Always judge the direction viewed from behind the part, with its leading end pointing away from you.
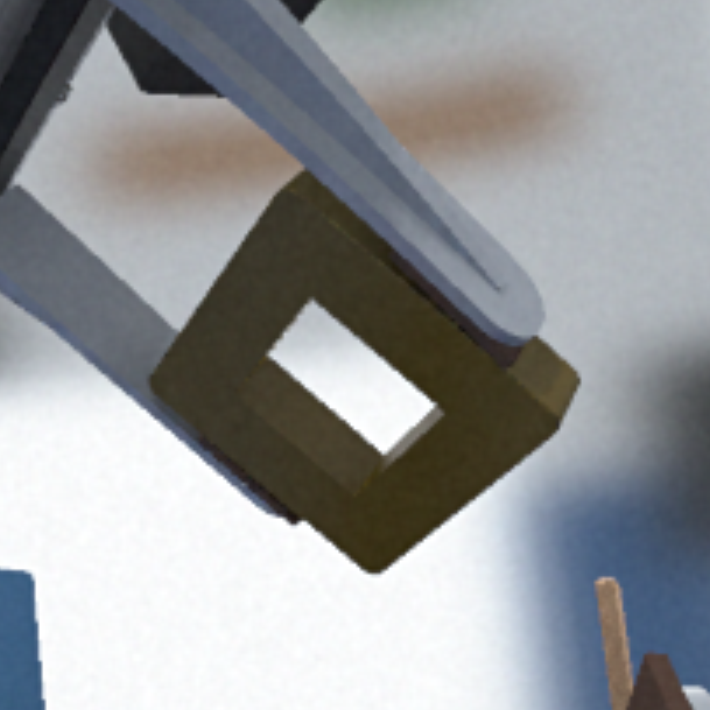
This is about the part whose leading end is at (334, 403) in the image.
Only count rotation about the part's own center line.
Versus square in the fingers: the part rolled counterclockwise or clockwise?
Clockwise

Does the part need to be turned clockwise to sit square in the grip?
No
